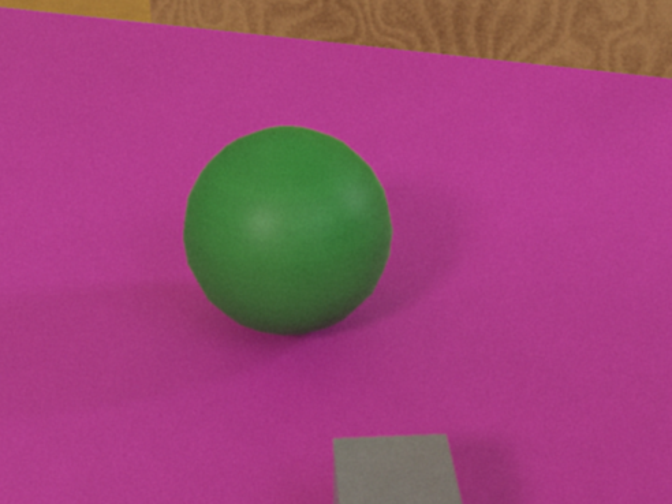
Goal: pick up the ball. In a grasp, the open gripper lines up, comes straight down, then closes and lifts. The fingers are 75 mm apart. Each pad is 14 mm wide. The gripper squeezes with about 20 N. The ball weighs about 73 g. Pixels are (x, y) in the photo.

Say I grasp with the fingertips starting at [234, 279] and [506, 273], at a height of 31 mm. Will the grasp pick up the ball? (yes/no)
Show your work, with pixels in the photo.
Way in: a finger hits the ball at [232, 218].
Answer: no
